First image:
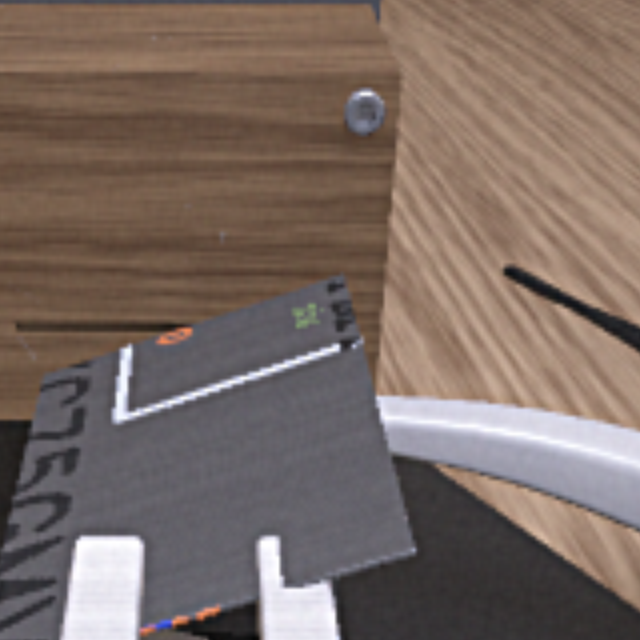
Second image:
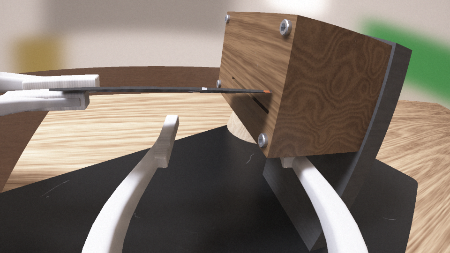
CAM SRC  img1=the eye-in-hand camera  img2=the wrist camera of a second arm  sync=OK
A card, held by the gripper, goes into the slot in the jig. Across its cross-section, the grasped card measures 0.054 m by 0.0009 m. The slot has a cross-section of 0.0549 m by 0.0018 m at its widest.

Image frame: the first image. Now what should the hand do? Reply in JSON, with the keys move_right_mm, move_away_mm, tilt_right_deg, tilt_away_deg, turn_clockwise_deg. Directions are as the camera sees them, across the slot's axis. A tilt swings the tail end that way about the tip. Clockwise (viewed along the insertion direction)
{"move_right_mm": -2.7, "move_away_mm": 0.8, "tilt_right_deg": -1, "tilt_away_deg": 0, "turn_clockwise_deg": 20}
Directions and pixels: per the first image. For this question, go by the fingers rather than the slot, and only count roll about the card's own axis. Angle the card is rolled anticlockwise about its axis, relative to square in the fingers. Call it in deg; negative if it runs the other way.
20
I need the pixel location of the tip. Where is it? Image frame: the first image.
[191, 327]
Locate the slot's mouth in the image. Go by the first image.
[175, 327]
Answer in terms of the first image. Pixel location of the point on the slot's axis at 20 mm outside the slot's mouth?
[170, 377]
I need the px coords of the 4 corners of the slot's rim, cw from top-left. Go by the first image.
[18, 321], [333, 324], [332, 334], [19, 331]
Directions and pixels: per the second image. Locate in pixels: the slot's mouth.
[246, 91]
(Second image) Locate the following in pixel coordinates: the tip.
[246, 92]
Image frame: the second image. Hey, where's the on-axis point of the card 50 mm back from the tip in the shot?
[145, 89]
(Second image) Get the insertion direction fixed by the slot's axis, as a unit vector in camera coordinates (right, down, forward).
[0.96, 0.00, 0.28]
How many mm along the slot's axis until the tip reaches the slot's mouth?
1.2 mm
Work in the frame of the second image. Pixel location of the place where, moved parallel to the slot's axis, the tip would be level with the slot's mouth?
[248, 92]
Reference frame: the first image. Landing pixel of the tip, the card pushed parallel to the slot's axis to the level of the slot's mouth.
[191, 324]
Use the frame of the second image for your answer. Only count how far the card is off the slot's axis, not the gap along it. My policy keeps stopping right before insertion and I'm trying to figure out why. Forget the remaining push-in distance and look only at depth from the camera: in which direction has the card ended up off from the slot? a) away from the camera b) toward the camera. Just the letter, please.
b
